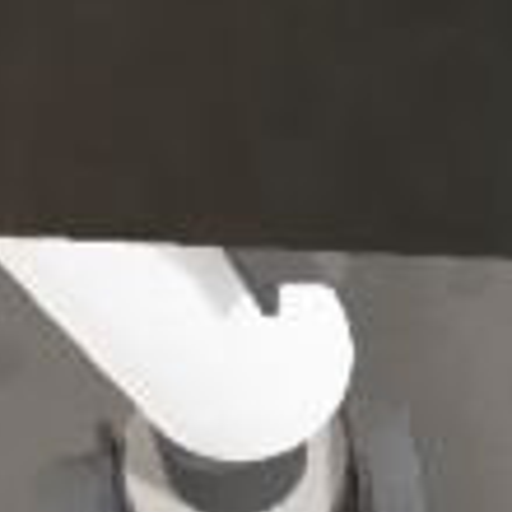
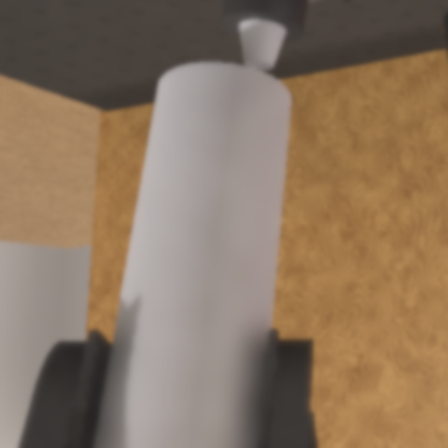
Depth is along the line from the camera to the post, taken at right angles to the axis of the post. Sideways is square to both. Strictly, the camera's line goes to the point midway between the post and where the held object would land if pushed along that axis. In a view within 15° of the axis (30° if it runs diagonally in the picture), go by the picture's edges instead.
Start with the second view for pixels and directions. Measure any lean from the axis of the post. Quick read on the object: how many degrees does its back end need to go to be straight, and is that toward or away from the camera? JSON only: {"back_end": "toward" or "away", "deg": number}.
{"back_end": "away", "deg": 11.5}

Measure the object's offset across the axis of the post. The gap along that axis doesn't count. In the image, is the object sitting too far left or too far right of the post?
Left
